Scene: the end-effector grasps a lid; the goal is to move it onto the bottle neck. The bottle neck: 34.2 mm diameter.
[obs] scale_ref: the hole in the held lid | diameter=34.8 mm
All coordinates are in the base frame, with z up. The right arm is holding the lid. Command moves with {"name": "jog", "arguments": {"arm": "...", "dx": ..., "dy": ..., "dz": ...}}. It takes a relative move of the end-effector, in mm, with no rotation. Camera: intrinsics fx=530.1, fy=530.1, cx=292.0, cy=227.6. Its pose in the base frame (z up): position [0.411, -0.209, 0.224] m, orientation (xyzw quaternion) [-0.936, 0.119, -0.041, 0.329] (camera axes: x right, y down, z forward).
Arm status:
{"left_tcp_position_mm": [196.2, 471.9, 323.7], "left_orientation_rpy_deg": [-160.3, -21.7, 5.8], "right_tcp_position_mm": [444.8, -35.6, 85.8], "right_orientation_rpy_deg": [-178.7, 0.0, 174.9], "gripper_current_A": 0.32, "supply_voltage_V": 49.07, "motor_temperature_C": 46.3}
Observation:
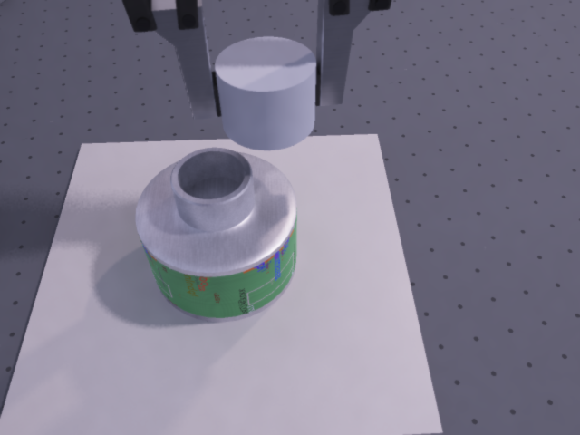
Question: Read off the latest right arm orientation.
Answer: [-178.7, 0.0, 174.9]
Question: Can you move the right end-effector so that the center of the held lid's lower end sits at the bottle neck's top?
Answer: {"name": "jog", "arguments": {"arm": "right", "dx": -27.8, "dy": -12.1, "dz": -12.5}}
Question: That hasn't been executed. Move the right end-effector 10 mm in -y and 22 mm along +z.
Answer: {"name": "jog", "arguments": {"arm": "right", "dx": 0.0, "dy": -10.0, "dz": 22.0}}
